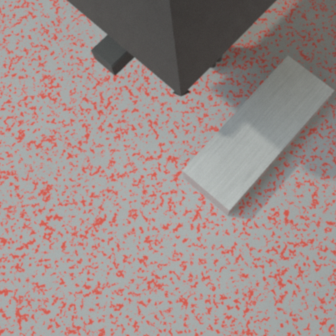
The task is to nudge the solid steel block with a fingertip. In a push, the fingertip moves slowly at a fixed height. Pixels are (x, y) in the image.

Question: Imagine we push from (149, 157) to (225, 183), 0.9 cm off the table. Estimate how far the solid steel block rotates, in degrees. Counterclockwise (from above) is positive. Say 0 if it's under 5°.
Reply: 29

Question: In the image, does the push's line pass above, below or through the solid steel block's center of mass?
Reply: Below it

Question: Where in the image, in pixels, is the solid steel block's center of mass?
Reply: (258, 134)

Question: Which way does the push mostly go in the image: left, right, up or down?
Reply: right
